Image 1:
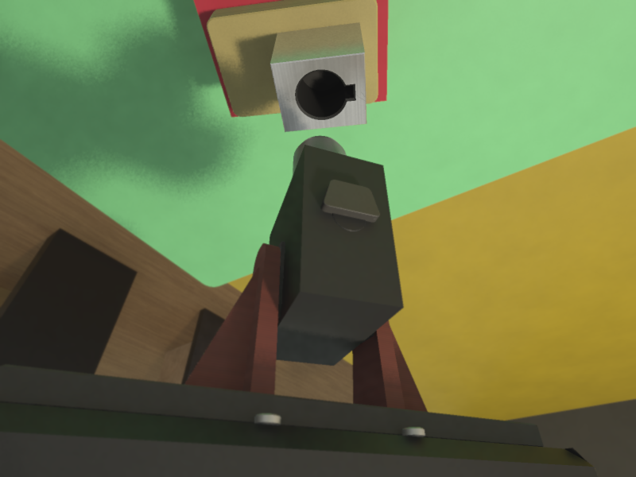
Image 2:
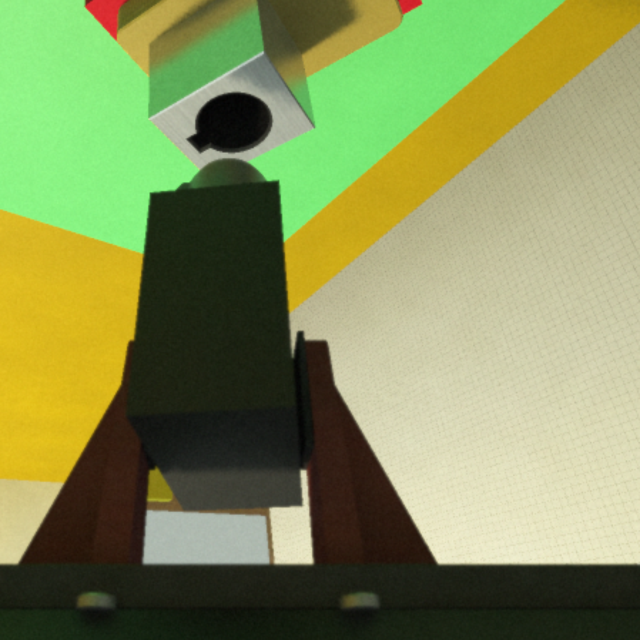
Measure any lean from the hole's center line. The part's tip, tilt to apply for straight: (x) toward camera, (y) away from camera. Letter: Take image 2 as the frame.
x
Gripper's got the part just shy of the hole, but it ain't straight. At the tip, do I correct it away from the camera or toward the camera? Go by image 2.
Toward
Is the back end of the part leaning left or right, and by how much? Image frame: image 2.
Left, 3.1°
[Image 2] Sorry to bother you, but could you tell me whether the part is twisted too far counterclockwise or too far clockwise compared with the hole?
Clockwise
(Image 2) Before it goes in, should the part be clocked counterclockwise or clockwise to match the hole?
counterclockwise
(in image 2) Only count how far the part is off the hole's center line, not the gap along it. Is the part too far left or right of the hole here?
left
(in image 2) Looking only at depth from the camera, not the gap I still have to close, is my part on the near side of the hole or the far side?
It's on the near side.
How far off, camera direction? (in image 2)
7.4 mm too close to the camera.
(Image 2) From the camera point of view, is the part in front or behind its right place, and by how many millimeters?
In front, 7.4 mm
